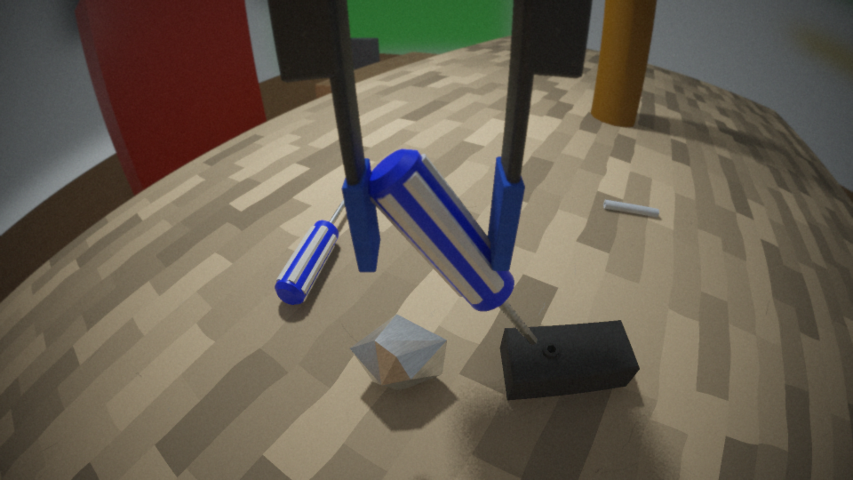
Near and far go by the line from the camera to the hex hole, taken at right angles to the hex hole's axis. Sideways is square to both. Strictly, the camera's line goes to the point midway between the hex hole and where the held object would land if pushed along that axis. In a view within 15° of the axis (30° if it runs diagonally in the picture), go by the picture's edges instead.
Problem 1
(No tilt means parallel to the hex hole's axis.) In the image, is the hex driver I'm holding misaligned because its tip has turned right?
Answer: Yes

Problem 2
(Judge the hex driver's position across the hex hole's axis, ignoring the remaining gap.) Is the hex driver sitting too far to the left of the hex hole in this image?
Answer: Yes

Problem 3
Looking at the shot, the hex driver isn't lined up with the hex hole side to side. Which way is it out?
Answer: Left

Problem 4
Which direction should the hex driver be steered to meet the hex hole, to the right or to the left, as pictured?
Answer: It should be steered to the right.
